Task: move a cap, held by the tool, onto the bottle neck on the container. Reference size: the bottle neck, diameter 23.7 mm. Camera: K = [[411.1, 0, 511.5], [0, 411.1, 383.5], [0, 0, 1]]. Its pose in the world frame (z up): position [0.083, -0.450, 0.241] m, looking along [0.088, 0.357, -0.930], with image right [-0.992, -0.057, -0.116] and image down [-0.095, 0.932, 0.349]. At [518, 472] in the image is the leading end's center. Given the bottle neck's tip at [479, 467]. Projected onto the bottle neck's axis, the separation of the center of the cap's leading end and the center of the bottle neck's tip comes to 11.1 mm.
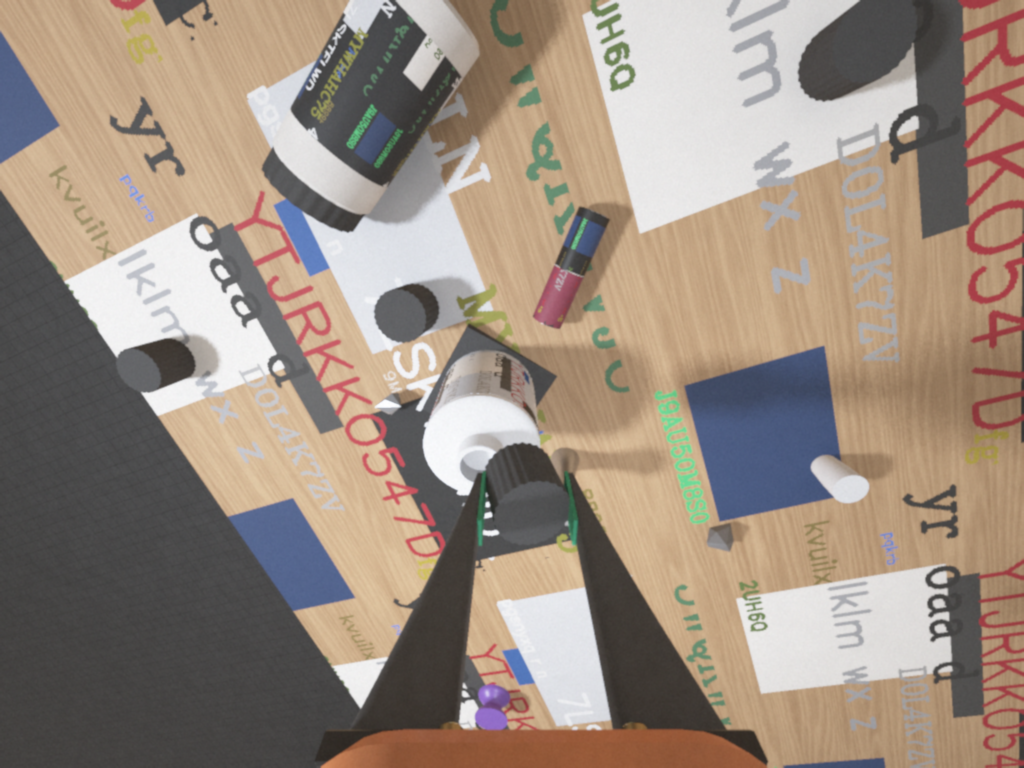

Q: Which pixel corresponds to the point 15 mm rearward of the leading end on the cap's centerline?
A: [525, 493]
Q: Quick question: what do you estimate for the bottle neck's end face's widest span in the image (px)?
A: 48 px
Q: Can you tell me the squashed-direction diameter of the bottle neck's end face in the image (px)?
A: 39 px
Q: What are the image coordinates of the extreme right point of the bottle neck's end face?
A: [503, 468]
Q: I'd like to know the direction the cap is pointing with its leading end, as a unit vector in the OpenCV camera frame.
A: [-0.20, -0.40, 0.90]
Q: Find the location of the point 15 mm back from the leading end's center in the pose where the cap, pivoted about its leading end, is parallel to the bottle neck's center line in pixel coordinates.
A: [518, 494]
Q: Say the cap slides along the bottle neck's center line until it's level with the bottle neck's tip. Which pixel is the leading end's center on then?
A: [517, 458]
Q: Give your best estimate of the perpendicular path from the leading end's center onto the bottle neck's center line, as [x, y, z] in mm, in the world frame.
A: [17.7, 6.2, 1.8]
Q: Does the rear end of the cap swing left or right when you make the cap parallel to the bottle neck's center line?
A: left
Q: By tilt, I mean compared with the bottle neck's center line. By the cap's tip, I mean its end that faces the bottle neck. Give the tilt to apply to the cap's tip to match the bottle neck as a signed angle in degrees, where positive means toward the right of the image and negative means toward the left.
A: +11°
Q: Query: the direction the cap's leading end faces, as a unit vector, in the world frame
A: [0.31, -0.04, -0.95]
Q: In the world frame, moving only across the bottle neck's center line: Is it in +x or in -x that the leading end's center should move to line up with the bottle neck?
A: +x
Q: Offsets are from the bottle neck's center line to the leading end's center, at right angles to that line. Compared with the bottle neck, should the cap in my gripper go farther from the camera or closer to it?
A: It should go farther from the camera.
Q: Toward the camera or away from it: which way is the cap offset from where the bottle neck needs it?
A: Toward
